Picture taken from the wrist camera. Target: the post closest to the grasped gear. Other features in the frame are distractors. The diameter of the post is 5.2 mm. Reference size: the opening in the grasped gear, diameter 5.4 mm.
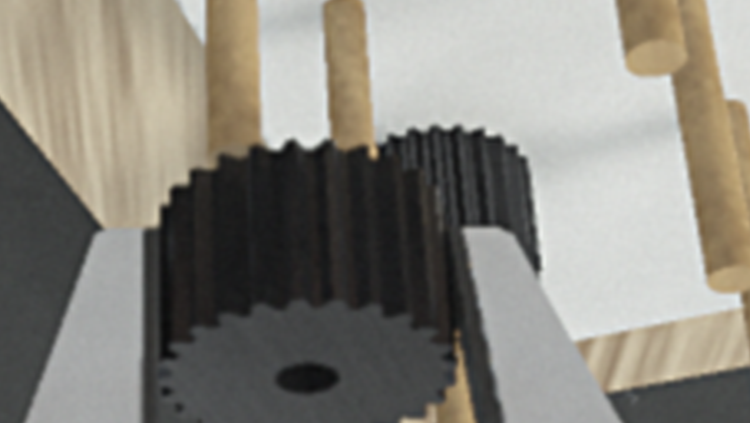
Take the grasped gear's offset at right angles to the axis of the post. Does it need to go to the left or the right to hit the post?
left

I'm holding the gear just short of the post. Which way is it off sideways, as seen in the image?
Right.

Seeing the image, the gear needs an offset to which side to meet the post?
The left

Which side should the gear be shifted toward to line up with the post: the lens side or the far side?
the far side

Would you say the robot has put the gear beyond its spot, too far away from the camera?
No
